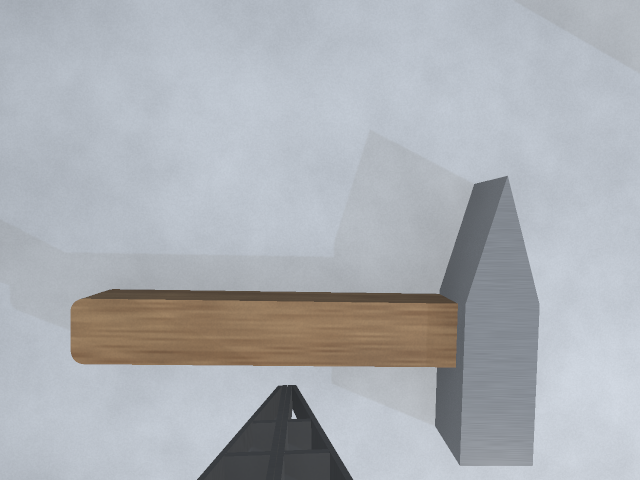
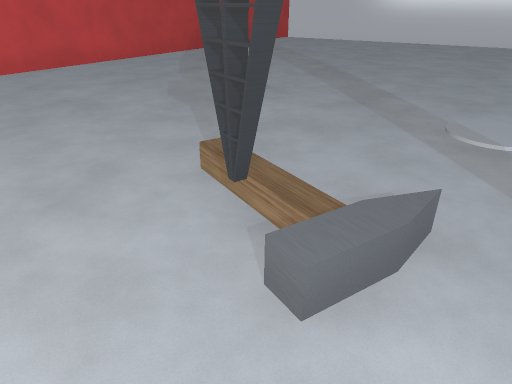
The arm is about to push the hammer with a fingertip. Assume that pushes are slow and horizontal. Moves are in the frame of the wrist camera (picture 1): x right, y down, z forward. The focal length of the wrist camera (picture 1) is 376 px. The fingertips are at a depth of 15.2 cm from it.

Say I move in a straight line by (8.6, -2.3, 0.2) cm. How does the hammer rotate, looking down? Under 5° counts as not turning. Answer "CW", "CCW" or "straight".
straight

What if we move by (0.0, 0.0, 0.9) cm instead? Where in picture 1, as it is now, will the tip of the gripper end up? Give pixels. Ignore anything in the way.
(289, 387)

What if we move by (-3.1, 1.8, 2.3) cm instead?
(225, 415)

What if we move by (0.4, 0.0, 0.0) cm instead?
(298, 396)
